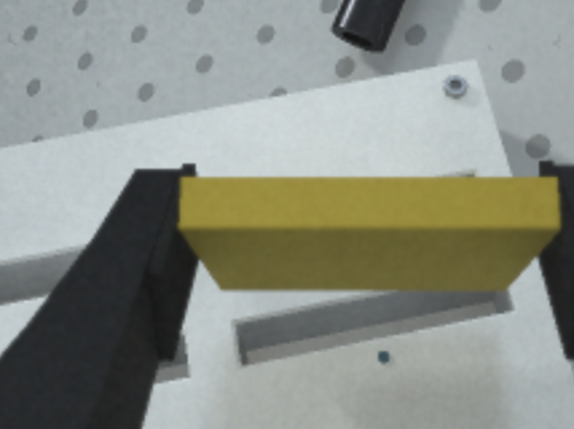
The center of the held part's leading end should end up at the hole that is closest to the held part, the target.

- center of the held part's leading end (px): (363, 270)
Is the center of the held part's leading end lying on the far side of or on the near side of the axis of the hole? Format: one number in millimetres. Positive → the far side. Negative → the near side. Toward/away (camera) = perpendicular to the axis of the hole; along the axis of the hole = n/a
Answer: 4.8
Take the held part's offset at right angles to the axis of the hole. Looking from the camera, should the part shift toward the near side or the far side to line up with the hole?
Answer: Near side
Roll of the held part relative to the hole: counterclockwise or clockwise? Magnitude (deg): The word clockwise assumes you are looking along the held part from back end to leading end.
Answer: clockwise, 11°
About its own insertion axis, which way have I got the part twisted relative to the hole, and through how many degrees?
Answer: Clockwise, through 11 degrees.
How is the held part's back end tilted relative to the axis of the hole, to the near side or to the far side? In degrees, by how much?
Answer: near side, 9°
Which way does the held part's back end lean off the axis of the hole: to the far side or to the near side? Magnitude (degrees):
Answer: near side, 9°
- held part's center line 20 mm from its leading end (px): (365, 244)
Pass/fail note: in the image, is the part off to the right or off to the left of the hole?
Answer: Off to the left
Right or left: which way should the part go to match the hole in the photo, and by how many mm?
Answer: Right, 1.7 mm
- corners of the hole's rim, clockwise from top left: (234, 323), (503, 269), (515, 309), (240, 365)
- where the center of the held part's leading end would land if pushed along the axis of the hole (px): (364, 289)
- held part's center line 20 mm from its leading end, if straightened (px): (361, 223)
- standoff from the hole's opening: 9.6 mm
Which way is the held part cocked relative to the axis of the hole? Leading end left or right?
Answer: left
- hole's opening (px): (374, 316)
